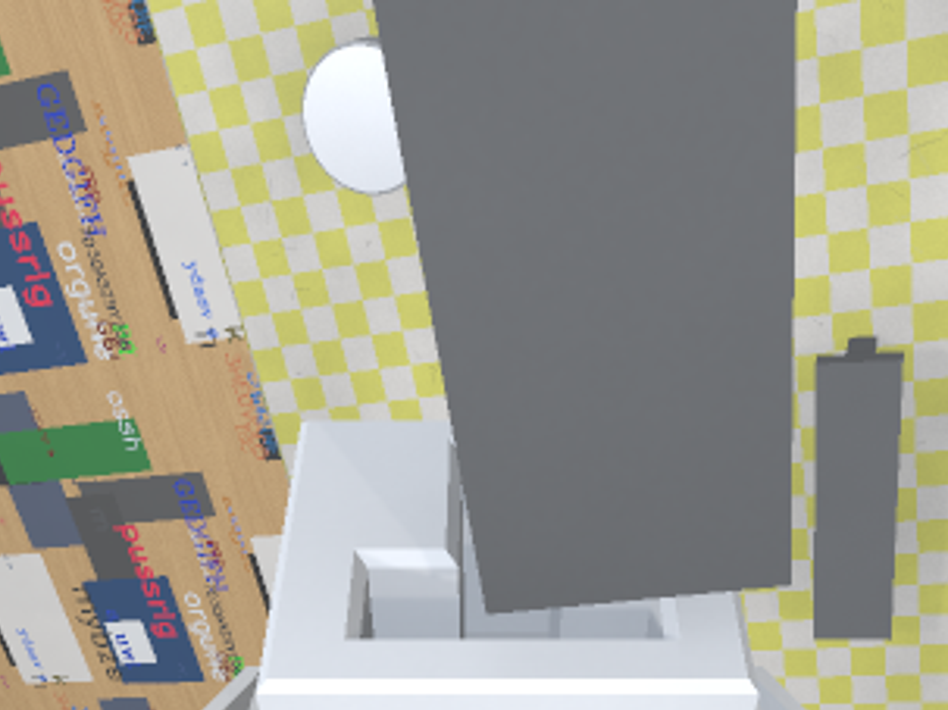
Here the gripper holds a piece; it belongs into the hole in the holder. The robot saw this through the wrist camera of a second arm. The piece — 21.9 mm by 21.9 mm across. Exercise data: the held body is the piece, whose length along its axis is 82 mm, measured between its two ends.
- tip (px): (630, 519)
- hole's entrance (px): (510, 531)
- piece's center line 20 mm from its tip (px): (608, 267)
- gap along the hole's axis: 0.21 cm
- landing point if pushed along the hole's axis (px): (628, 539)
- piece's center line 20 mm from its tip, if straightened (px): (655, 281)

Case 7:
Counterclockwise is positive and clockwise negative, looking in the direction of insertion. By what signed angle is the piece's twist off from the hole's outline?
-2.0°

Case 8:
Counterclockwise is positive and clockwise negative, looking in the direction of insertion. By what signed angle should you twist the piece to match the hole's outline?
+2.0°

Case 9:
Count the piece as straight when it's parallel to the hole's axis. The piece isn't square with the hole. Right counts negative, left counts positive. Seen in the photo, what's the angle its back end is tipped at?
9.0°

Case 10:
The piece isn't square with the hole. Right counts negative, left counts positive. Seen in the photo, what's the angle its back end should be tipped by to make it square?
-9.0°

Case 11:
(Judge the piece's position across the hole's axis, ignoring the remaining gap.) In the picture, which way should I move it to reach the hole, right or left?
left

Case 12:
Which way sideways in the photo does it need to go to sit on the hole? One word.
left

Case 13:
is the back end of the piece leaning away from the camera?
yes
